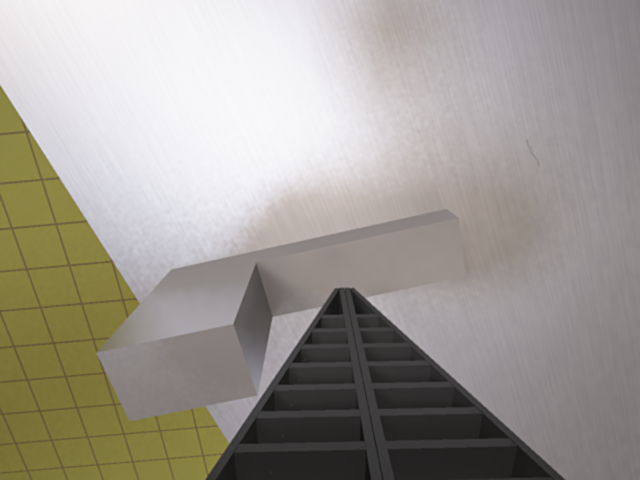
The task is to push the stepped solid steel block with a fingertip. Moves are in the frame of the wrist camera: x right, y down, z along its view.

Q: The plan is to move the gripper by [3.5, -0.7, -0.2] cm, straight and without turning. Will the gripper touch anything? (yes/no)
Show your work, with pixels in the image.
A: Path of the gripper's tip: [344, 302] to [447, 282]
Height above the table: 3.8 cm to 3.8 cm
Nothing is in the way.
Answer: no

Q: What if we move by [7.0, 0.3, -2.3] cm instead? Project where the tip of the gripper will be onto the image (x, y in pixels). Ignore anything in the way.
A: [597, 325]

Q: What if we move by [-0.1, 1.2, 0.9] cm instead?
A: [338, 331]

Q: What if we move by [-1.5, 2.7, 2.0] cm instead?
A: [303, 362]
